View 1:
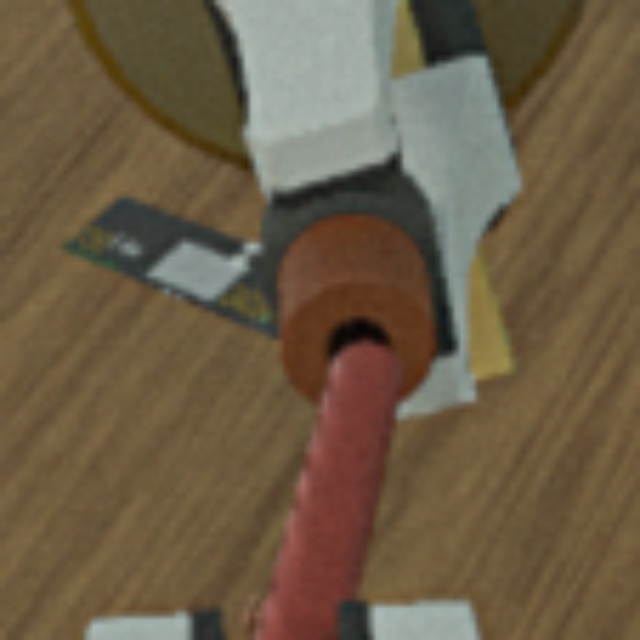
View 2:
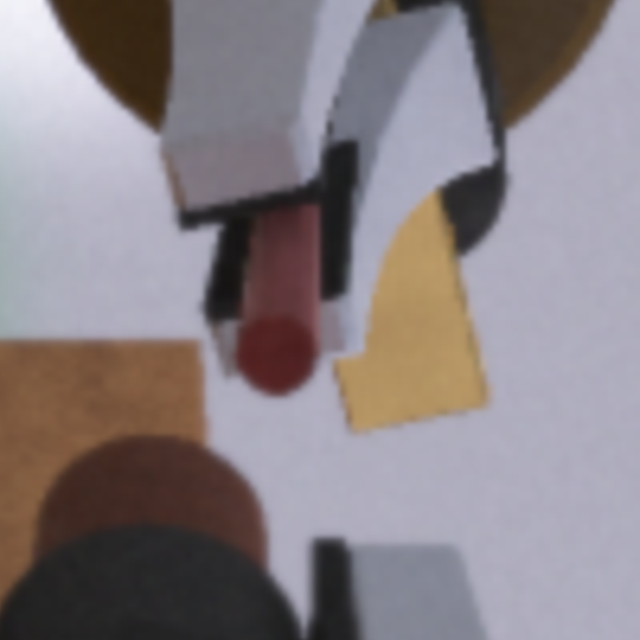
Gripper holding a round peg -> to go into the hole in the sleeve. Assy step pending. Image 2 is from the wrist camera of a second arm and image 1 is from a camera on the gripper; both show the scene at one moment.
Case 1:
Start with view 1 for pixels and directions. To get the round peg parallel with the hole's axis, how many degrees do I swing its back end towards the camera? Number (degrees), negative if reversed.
-1

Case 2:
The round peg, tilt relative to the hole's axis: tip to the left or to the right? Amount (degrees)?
right, 9 deg

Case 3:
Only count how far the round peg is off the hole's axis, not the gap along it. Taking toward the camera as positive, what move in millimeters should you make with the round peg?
-7 mm

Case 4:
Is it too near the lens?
Yes

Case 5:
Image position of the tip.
(367, 377)

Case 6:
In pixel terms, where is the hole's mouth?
(358, 348)

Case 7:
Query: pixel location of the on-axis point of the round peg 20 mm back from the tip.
(330, 525)

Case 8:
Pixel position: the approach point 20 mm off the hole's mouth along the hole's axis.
(370, 474)

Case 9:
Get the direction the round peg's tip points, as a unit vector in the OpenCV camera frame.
[0.12, -0.44, 0.89]

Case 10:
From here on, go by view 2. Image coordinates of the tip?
(276, 355)

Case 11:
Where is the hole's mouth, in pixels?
(151, 536)

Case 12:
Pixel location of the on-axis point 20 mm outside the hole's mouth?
(156, 385)

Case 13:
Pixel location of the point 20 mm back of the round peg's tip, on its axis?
(281, 283)

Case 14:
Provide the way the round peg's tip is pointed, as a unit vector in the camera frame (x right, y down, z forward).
[-0.05, 0.23, -0.97]

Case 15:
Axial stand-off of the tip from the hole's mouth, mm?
20 mm

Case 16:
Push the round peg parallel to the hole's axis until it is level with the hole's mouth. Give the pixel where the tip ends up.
(289, 503)

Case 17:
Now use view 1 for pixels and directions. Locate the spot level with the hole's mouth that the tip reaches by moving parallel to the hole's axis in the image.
(355, 260)

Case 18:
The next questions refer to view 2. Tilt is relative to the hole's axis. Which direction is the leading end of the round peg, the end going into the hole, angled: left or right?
left

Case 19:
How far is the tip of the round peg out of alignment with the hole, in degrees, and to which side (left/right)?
3 degrees, left
